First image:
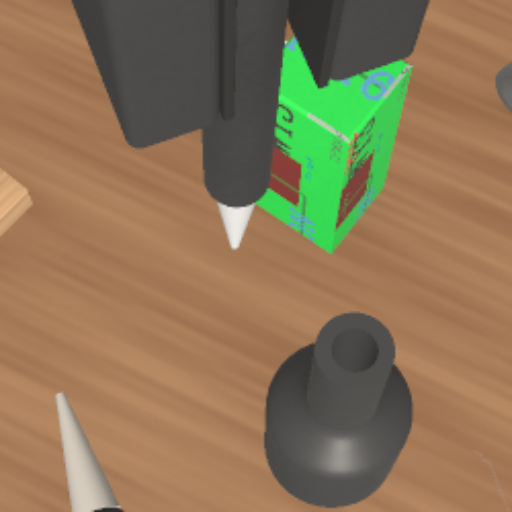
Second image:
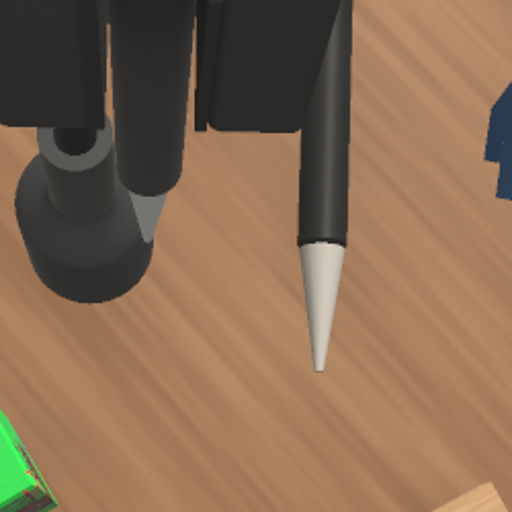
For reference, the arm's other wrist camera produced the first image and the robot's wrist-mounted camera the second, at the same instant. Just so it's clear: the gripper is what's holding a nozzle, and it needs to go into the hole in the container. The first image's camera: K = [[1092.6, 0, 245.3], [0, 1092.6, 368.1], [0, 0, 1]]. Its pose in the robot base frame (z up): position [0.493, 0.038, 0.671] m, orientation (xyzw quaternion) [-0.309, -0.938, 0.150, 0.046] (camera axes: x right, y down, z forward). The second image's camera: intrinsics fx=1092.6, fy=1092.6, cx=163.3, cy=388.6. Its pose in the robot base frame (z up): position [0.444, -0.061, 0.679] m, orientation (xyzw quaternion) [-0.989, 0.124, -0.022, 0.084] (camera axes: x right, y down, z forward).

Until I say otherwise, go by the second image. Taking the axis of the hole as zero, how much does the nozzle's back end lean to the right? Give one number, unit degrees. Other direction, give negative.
0
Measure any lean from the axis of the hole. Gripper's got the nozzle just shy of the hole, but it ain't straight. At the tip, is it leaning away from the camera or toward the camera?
Toward
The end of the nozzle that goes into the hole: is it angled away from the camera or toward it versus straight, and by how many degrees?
Toward the camera, 4°
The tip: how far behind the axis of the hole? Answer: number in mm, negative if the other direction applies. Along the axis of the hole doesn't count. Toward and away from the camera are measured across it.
-19.4
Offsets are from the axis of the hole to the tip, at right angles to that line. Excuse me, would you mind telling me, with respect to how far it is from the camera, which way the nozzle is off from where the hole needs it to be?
Too near the camera
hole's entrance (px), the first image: [355, 350]
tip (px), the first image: [234, 244]
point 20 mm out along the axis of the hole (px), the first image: [369, 298]
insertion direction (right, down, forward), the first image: [0.01, 0.31, 0.95]
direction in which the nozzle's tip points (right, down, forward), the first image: [-0.02, 0.24, 0.97]
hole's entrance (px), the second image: [75, 134]
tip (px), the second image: [147, 238]
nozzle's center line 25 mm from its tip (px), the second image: [149, 159]
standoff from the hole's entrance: 7.5 mm
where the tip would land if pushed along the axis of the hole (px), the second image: [147, 253]
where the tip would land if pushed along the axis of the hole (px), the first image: [235, 266]
